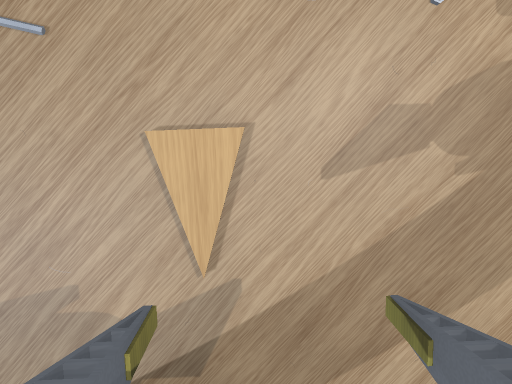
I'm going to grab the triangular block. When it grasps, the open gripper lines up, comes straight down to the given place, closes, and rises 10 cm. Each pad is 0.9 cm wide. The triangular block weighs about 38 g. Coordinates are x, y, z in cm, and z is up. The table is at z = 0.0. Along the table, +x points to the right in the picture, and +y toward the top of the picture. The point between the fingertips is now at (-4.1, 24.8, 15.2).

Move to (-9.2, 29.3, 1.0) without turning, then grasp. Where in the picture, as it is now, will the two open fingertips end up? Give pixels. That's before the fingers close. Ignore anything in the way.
(132, 181) and (256, 177)

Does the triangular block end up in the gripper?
Yes.

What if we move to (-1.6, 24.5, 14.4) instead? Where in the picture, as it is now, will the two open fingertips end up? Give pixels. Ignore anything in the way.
(218, 313) and (432, 304)

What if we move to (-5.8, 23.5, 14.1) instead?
(126, 331) and (339, 321)
